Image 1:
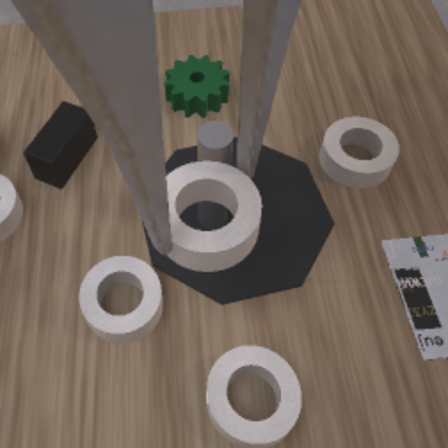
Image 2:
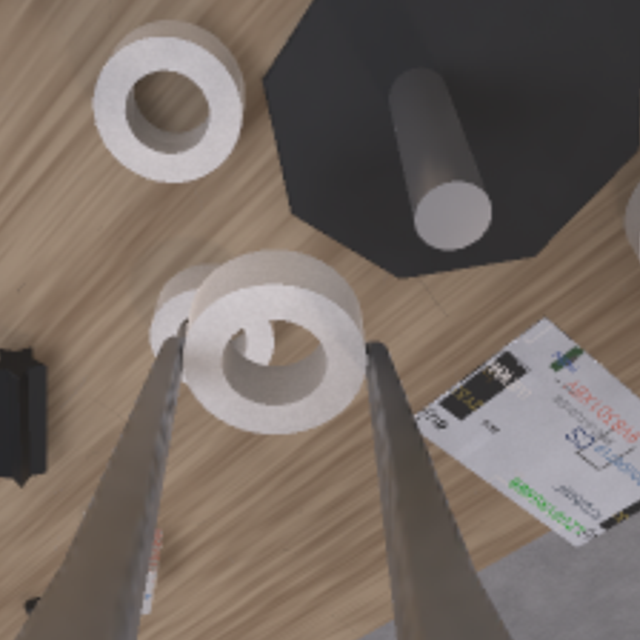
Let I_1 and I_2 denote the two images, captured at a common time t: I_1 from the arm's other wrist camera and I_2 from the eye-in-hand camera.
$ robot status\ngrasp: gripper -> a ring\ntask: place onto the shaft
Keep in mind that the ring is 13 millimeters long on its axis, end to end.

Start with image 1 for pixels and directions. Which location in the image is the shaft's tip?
(215, 134)
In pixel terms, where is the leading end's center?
(206, 225)
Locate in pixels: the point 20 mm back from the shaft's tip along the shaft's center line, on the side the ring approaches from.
(216, 98)
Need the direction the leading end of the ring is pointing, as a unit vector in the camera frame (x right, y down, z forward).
[0.09, 0.59, 0.80]
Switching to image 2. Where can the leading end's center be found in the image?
(275, 326)
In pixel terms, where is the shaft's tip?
(452, 216)
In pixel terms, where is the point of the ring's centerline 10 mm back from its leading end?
(274, 354)
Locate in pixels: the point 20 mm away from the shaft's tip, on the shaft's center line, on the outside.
(469, 272)
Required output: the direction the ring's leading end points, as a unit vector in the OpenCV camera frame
[0.04, -0.59, 0.80]
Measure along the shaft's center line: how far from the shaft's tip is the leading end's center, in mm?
0.6 mm
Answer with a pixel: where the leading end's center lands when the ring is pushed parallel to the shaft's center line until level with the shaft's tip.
(275, 324)
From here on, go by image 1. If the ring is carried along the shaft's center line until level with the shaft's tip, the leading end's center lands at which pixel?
(206, 226)
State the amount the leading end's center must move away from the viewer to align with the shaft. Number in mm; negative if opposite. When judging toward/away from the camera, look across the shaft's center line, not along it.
40.7
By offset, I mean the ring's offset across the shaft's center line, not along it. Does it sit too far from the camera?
No.
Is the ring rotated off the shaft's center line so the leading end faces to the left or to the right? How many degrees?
Right, 1°
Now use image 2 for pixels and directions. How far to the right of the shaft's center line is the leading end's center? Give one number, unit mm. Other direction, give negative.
-35.8
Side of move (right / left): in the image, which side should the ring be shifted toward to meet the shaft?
Right
